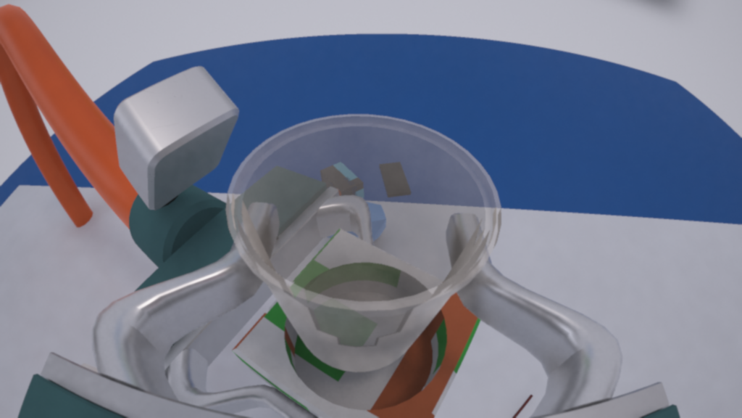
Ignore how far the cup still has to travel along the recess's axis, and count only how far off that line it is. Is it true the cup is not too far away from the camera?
No
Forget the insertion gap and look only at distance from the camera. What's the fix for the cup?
Move it toward the camera.
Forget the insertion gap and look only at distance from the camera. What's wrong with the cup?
Too far from the camera.
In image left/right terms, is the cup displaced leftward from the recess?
Yes
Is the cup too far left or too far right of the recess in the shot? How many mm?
Left, 3.0 mm
